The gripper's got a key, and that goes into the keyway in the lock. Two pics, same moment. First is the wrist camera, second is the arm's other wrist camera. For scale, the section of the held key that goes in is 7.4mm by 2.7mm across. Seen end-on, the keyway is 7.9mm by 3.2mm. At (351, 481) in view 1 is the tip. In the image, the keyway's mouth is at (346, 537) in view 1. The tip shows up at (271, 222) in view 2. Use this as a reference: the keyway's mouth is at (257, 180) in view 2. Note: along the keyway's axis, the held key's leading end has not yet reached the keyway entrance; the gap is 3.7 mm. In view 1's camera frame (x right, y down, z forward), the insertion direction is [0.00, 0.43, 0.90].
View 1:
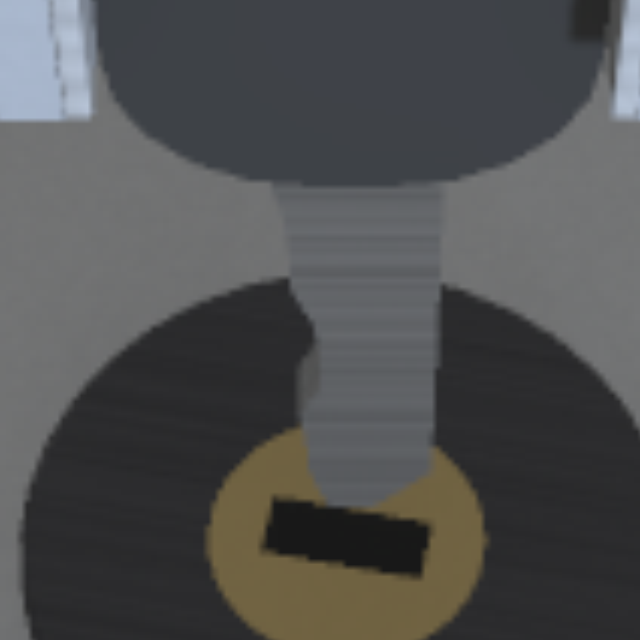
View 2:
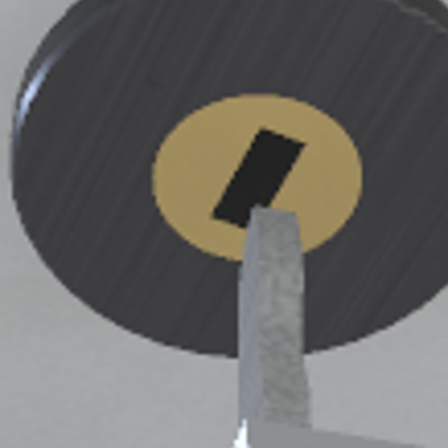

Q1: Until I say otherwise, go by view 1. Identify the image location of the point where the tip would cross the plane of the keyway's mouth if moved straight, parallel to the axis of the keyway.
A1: (351, 521)
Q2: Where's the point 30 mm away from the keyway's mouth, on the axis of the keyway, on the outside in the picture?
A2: (345, 147)
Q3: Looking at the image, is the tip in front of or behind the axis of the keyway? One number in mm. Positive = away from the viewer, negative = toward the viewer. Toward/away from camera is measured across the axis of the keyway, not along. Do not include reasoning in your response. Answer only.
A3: 0.9
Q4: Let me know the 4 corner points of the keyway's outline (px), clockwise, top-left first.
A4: (273, 495), (433, 523), (420, 580), (259, 551)
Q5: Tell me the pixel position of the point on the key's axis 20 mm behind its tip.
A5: (351, 226)
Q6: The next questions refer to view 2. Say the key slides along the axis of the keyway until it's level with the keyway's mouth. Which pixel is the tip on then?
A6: (270, 185)
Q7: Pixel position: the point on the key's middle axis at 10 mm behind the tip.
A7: (273, 327)
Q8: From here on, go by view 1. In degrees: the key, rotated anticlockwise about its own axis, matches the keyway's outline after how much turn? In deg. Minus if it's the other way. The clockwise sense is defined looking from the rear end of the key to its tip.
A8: -11
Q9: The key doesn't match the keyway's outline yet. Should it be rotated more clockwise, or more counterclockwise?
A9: It should be rotated more clockwise.
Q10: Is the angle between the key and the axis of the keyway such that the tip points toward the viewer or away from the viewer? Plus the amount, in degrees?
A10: 0°
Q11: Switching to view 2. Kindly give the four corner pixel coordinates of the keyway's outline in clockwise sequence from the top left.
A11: (260, 126), (306, 143), (254, 232), (209, 216)
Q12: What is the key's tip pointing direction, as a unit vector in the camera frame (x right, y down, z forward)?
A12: [0.00, -0.76, 0.65]
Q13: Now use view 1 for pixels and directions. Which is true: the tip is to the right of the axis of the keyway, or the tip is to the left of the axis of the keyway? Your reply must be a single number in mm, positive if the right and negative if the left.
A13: 0.2
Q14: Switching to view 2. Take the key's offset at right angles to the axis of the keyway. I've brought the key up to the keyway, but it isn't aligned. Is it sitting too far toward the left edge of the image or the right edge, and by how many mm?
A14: The right edge, 0.8 mm
